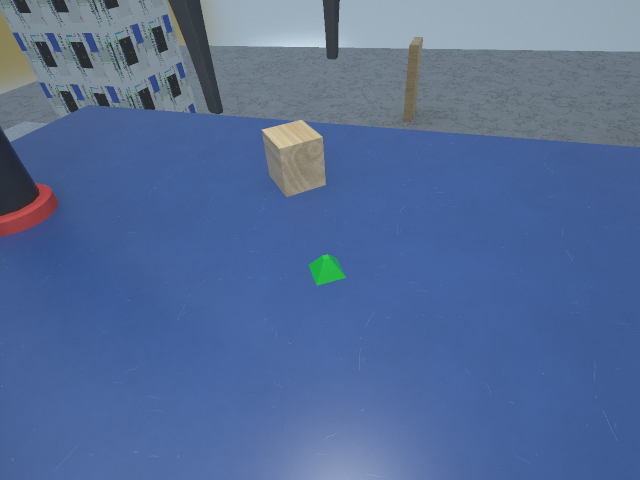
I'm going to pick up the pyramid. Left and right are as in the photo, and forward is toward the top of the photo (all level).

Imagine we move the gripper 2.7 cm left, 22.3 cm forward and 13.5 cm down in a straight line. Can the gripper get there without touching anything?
Yes.
